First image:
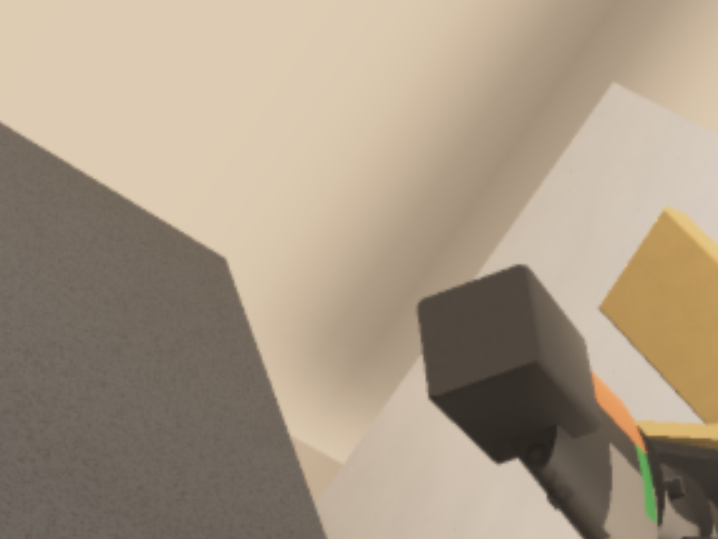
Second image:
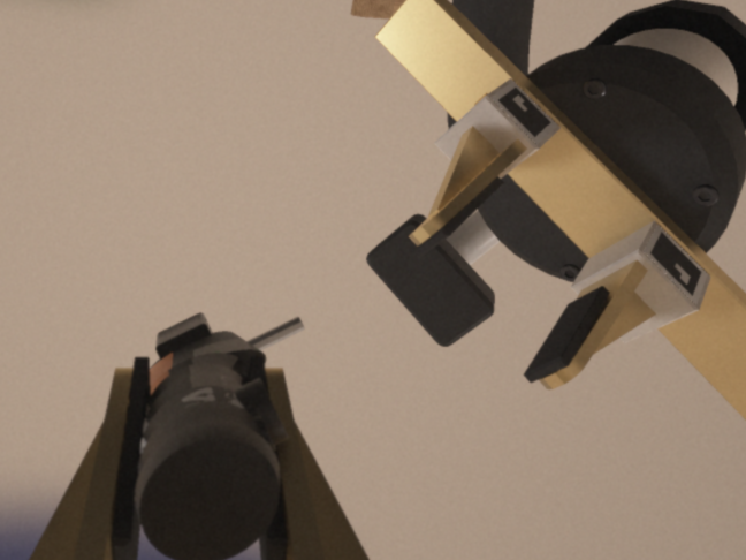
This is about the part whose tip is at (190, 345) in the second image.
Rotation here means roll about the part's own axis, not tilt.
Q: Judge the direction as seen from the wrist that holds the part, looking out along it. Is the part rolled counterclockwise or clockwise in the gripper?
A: Counterclockwise
